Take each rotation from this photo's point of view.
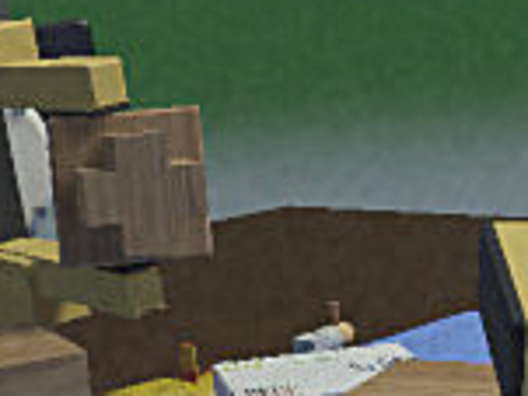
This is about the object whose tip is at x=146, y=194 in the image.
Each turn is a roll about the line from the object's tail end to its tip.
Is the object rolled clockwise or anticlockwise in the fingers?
Clockwise
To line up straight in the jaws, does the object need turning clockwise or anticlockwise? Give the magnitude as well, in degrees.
Anticlockwise, 6°
